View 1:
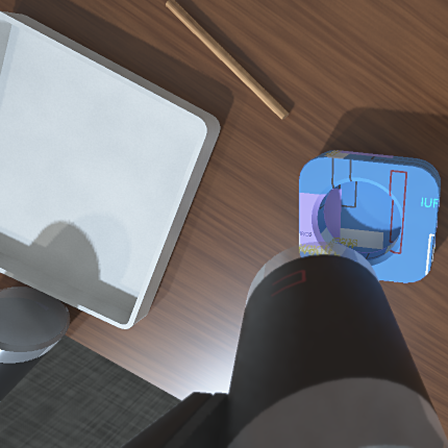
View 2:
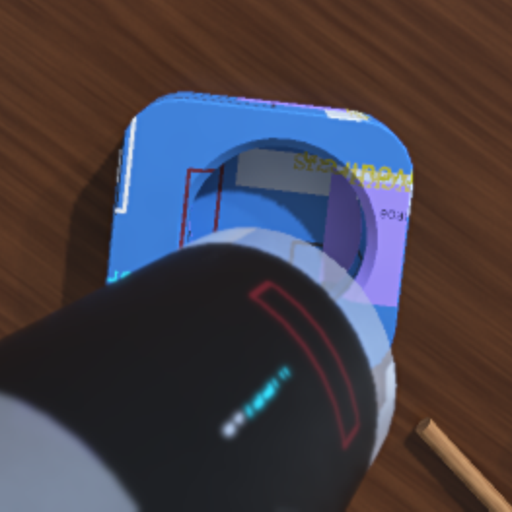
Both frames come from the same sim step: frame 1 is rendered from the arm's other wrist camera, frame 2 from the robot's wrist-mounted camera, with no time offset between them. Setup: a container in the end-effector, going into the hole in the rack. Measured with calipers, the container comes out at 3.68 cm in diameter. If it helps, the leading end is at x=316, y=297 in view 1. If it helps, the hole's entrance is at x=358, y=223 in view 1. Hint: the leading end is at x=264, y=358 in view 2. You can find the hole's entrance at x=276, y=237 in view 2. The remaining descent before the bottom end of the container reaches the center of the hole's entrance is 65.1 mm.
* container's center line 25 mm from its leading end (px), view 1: x=322, y=348

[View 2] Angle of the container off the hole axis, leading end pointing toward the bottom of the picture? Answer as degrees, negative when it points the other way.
+0.8
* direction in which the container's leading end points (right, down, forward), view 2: [0.41, -0.02, 0.91]
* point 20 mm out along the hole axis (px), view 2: x=278, y=264
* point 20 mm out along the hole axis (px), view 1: x=346, y=240

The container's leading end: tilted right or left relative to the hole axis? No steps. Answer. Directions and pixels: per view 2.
right

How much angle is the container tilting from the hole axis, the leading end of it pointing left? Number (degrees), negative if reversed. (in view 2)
-21.6
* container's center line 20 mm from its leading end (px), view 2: x=202, y=418
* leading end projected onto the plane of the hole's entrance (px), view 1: x=364, y=223
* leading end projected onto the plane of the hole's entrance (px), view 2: x=262, y=237

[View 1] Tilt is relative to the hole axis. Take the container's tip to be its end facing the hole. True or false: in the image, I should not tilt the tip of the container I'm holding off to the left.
True

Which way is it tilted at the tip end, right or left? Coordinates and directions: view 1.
left

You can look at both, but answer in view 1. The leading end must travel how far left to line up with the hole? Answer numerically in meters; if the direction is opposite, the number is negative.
+0.003

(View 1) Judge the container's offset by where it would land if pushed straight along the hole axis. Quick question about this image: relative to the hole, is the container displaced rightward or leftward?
It's displaced rightward.
